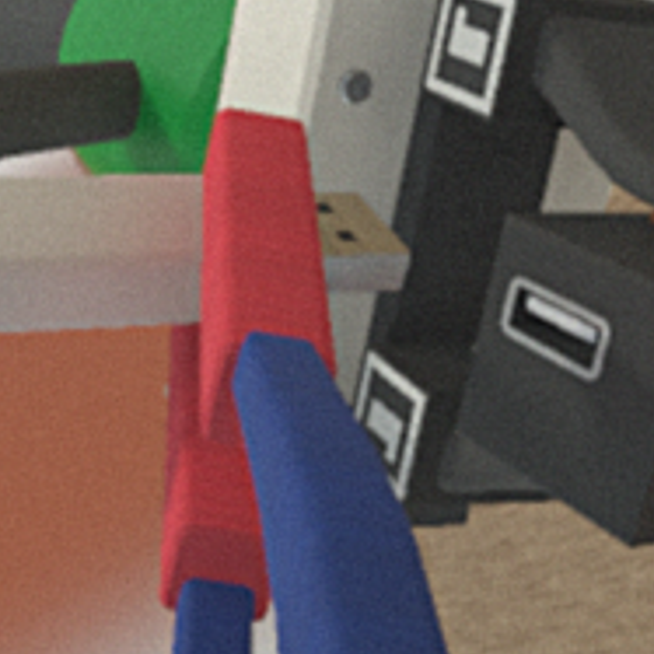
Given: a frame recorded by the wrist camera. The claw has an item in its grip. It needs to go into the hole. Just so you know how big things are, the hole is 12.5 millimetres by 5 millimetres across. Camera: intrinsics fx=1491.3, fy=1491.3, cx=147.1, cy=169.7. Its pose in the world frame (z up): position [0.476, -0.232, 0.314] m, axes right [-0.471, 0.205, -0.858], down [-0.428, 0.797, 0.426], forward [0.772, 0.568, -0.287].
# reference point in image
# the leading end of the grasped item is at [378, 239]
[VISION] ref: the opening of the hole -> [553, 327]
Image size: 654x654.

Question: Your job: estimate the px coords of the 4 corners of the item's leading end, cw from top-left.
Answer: [358, 190], [412, 252], [400, 291], [347, 227]
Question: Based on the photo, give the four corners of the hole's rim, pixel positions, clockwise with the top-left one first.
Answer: [517, 283], [604, 327], [592, 373], [506, 326]
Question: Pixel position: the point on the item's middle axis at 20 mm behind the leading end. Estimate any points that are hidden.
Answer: [197, 245]
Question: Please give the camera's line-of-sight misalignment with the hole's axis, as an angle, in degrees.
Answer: 43
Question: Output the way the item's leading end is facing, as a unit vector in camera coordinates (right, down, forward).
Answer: [0.93, -0.01, 0.37]
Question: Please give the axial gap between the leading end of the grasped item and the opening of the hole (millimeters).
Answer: 20
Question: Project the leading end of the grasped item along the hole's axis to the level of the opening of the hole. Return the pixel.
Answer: [519, 236]
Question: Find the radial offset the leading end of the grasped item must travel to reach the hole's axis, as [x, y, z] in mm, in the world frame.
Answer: [-8.5, 5.5, 3.0]
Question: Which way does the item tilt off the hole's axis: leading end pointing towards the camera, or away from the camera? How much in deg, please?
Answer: 10° towards
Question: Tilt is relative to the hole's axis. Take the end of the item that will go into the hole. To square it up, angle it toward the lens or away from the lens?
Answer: Away from the lens
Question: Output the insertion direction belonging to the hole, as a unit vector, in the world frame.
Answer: [0.00, 0.48, -0.88]
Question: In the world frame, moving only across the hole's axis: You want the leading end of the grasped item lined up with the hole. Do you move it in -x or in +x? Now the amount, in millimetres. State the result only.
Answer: 9 mm -x
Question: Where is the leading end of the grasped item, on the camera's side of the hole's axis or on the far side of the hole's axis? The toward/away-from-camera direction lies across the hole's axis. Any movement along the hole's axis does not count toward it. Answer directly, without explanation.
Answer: far side
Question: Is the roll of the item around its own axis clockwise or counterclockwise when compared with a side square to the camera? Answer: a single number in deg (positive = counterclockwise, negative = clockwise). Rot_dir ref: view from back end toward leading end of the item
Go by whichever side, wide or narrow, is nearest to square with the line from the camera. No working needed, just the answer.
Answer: -33
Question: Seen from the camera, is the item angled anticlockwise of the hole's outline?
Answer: No
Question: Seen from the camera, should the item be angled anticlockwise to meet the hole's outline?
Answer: Yes
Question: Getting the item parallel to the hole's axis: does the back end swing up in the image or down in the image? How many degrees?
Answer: 0°
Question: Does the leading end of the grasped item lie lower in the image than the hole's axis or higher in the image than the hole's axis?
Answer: higher
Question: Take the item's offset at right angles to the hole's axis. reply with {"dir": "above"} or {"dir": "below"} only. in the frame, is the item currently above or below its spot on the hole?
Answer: {"dir": "above"}
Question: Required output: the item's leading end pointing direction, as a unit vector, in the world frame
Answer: [-0.15, 0.39, -0.91]
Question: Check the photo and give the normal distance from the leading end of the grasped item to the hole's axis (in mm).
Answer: 11
